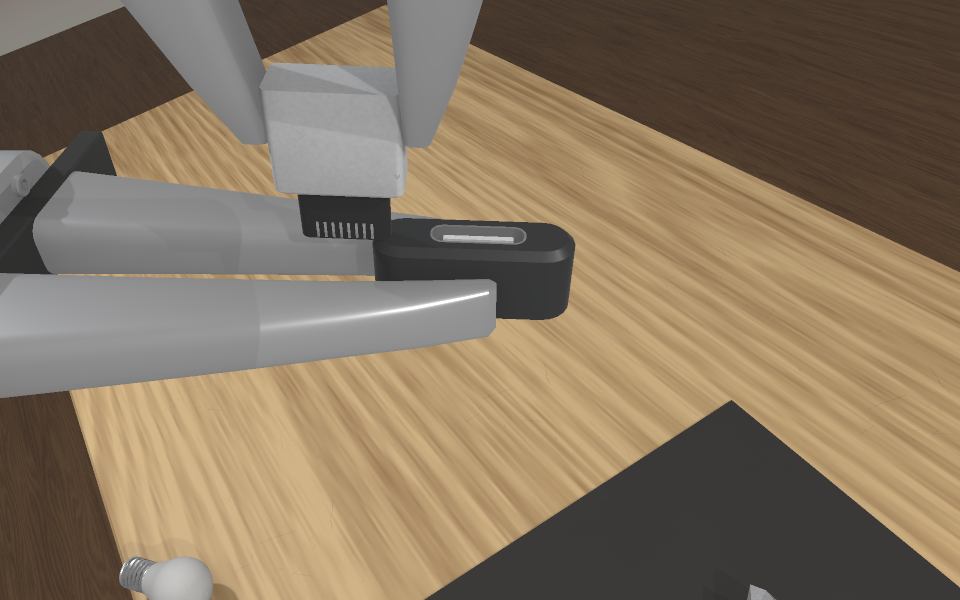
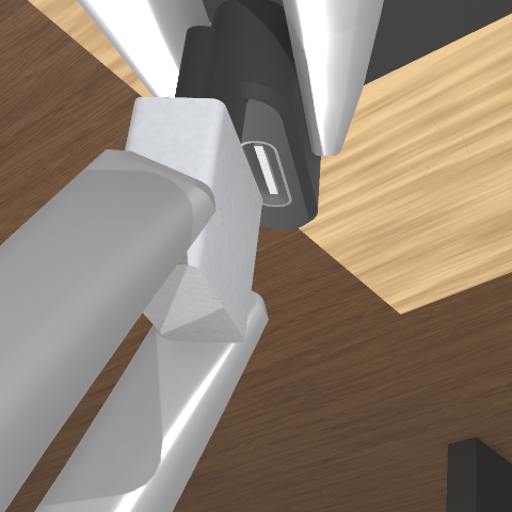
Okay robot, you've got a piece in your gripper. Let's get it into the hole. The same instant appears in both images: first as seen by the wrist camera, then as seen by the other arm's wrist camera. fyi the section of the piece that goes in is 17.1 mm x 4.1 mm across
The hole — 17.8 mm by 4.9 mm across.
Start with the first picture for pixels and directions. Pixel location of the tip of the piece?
(347, 233)
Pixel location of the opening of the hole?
(478, 234)
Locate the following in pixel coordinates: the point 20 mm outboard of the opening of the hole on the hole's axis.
(481, 142)
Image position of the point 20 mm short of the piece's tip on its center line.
(339, 142)
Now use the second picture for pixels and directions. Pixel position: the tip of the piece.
(218, 70)
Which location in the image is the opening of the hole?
(266, 175)
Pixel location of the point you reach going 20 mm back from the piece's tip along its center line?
(196, 210)
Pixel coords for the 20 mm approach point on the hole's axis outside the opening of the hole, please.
(255, 294)
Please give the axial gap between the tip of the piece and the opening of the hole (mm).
0
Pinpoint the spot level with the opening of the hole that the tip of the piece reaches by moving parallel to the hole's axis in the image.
(218, 68)
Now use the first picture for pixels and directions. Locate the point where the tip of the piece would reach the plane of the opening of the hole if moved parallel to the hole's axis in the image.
(347, 234)
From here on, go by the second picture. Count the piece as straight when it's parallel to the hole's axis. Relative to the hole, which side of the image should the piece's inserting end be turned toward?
Left
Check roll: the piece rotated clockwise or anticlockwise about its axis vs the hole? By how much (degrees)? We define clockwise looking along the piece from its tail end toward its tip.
1° anticlockwise
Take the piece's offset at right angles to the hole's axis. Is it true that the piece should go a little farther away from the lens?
Yes
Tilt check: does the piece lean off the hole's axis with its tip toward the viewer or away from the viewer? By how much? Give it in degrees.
1° toward
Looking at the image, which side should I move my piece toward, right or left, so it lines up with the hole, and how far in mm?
Right, 8 mm
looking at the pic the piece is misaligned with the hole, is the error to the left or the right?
to the left
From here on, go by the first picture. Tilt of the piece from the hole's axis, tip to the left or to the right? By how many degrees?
1° left
